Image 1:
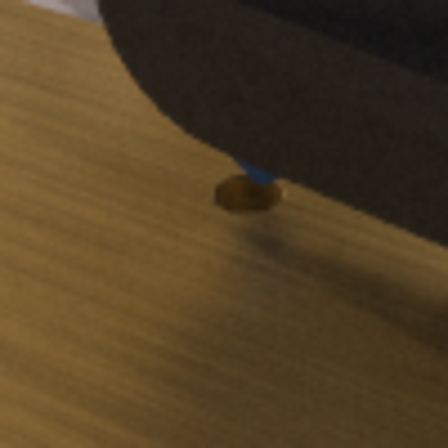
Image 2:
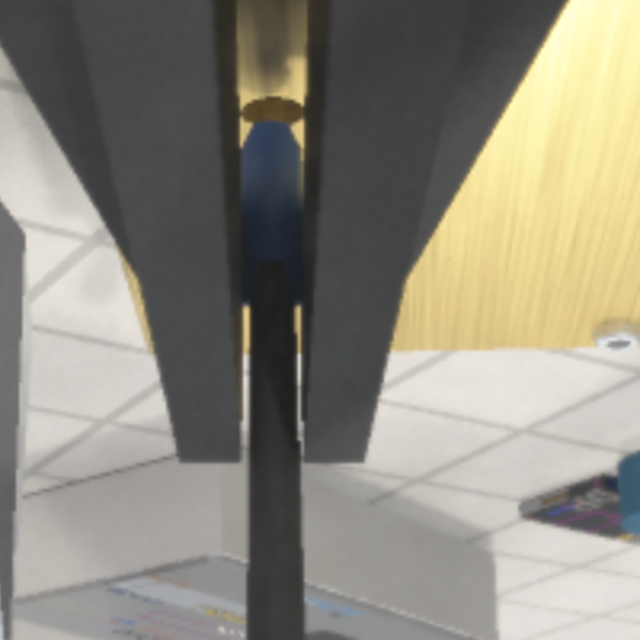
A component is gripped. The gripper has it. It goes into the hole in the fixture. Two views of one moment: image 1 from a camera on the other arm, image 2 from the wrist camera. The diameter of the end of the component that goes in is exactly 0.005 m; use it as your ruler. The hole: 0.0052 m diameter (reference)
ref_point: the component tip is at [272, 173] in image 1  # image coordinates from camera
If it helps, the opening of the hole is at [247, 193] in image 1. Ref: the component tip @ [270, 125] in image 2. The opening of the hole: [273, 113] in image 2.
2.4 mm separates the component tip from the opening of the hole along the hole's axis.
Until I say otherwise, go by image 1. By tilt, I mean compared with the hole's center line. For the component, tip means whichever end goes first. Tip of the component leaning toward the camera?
Yes
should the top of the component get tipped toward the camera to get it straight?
yes
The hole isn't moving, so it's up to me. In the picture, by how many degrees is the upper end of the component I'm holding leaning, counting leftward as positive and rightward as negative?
11°
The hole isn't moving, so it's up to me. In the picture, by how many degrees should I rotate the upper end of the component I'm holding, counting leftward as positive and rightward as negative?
-11°
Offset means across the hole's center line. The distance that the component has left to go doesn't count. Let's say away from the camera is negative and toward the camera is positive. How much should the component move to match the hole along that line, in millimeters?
-1.2 mm
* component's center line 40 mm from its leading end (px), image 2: [276, 628]
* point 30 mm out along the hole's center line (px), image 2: [273, 460]
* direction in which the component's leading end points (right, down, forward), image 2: [-0.01, -0.99, 0.16]
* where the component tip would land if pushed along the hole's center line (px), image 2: [270, 100]
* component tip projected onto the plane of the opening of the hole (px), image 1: [273, 201]
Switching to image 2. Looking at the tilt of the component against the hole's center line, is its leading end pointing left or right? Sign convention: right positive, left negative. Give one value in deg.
-1
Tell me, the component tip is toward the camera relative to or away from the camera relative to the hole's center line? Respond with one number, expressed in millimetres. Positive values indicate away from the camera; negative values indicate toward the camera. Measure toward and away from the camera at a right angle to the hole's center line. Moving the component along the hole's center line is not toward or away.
-2.2
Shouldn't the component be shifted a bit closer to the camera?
No
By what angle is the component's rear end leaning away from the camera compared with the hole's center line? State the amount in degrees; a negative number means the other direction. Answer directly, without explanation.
+14
